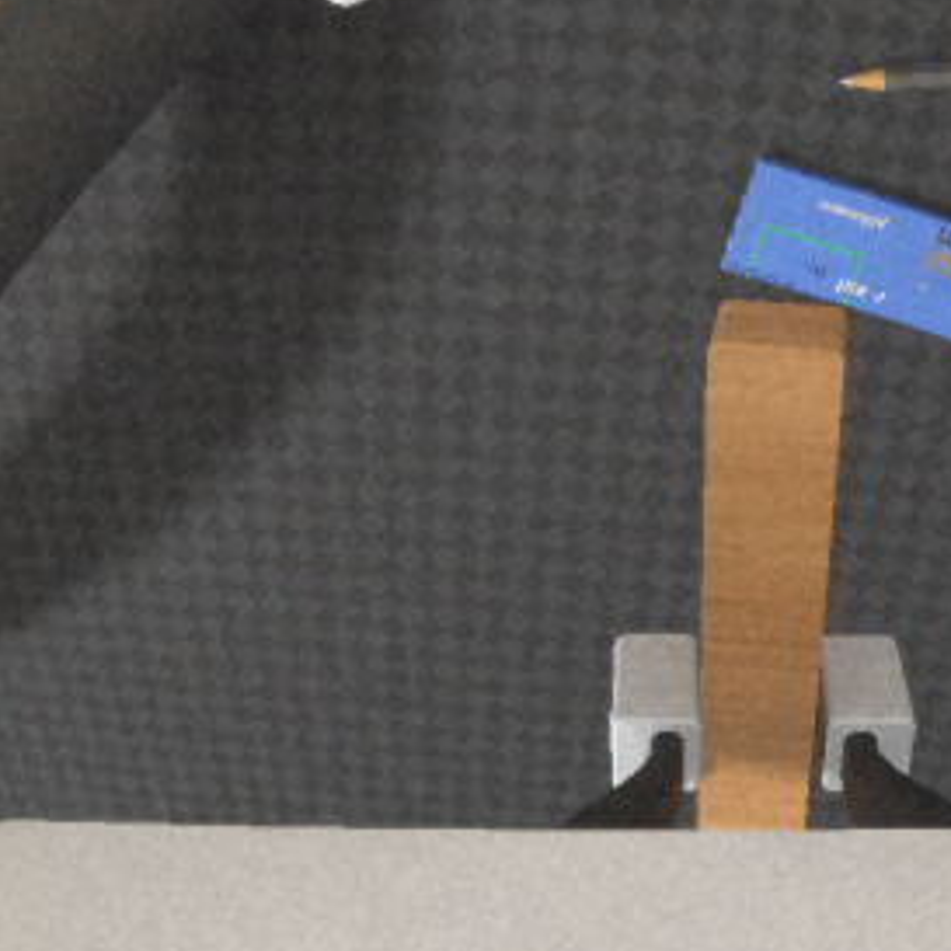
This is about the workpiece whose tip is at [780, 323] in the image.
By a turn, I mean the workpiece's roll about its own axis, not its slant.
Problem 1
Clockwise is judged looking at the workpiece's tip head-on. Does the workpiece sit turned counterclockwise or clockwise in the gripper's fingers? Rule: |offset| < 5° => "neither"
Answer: Clockwise
